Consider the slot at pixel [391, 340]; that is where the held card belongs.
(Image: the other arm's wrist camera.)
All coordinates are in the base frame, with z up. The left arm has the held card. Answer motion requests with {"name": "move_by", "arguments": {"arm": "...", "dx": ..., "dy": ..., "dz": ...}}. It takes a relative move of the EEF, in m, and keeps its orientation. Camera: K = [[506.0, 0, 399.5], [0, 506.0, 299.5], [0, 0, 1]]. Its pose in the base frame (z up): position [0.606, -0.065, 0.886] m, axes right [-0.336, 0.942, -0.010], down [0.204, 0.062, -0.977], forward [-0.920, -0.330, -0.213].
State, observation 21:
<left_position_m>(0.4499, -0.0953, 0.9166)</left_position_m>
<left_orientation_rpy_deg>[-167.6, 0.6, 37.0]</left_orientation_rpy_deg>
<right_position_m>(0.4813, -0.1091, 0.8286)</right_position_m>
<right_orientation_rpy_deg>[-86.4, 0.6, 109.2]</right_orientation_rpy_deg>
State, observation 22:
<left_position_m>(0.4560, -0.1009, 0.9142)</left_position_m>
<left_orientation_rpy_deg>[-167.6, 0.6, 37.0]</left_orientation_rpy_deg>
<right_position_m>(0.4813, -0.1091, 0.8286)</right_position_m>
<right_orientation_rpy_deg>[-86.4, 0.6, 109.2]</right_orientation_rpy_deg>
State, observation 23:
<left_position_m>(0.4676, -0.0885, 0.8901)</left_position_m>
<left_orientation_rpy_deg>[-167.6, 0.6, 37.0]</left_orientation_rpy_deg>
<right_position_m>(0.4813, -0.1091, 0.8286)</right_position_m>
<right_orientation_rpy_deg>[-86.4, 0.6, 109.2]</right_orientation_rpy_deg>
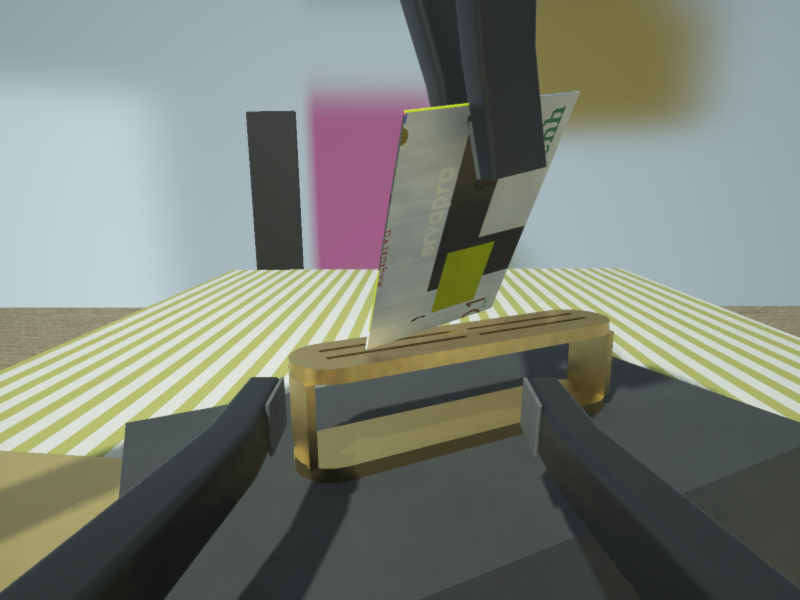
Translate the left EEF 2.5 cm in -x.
{"name": "move_by", "arguments": {"arm": "left", "dx": -0.0250, "dy": 0.0000, "dz": 0.0000}}
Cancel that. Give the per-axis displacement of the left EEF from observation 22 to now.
(0.0116, 0.0124, -0.0241)
